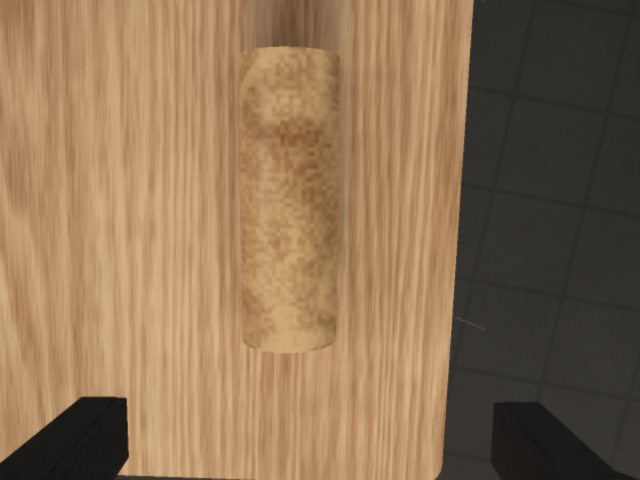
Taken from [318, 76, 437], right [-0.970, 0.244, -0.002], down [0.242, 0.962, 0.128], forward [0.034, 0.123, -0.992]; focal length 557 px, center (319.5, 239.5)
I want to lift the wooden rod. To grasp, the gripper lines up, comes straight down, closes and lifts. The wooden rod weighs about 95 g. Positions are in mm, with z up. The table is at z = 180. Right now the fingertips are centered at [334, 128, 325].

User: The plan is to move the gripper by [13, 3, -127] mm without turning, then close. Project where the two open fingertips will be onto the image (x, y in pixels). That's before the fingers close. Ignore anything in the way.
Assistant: [201, 308] and [376, 310]

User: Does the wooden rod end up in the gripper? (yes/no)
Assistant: yes

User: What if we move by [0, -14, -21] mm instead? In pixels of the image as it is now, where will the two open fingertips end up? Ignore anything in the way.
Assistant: [141, 337] and [454, 341]
